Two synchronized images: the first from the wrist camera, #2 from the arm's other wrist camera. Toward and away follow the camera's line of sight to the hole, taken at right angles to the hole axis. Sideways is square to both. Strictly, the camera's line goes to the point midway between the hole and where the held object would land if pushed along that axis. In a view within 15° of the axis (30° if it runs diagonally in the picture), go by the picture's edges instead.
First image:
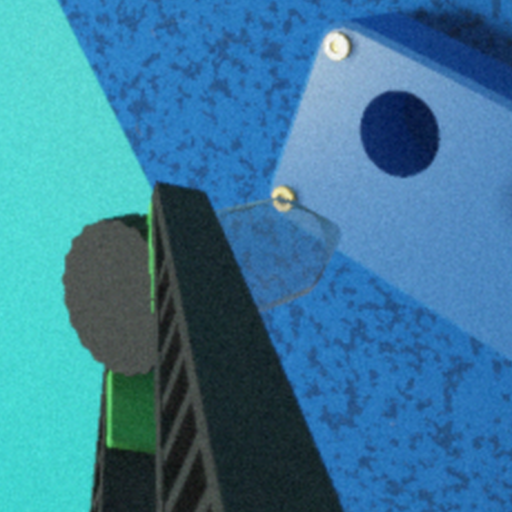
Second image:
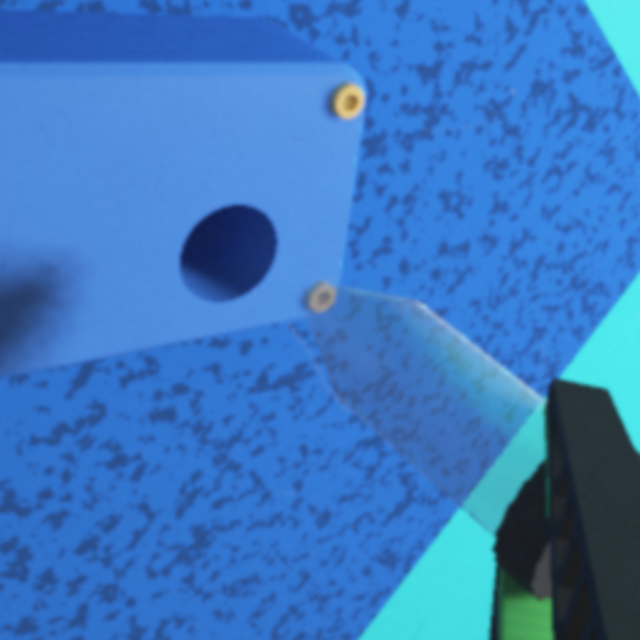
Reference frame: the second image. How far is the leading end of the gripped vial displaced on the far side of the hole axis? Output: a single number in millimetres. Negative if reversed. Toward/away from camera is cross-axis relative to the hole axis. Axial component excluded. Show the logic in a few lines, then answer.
The second image: tip at (313, 295), hole at (230, 254)
The first image: tip at (331, 233), hole at (399, 134)
Let g be the gap along the axis, d the offset away from the second image's camera, and s the offset downward in the second image
s ≈ -3.5 mm
In the second image it looks 11.8 mm out along the axis: 0.64 g + 0.77 d + 0.01 s = 11.8
In the first image it looks 10.5 mm across the axis (down is positive): -1.0 d + 0.05 s = 10.5
Solving: g = 31.3 mm, d = -10.7 mm
=> -10.7
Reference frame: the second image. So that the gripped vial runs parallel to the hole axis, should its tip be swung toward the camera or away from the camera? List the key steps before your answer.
If it were straight, the gripped vial would be seen about 45° from end-on
It's seen about 52° from end-on
Its tail end leans 52 - 45 = 7° away from the camera, so its tip points toward the camera
=> Away
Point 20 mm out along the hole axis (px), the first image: (354, 154)
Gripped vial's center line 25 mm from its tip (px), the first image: (243, 260)
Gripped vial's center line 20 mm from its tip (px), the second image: (409, 375)
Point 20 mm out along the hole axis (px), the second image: (295, 311)
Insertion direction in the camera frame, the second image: [-0.66, -0.51, 0.55]
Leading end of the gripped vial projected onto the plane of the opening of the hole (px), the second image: (202, 202)
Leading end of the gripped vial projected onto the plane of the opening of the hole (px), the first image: (404, 189)
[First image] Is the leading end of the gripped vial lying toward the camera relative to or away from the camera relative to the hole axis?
Away
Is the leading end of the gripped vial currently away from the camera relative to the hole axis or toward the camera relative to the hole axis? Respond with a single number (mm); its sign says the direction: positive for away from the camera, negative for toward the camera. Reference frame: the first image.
4.7
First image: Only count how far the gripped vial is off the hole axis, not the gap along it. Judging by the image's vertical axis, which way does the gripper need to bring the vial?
Up
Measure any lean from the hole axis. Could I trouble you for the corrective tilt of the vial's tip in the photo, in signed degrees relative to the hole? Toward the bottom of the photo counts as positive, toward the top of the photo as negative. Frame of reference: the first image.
-7°
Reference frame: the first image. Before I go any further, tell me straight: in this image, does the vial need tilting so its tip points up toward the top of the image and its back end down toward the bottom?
Yes
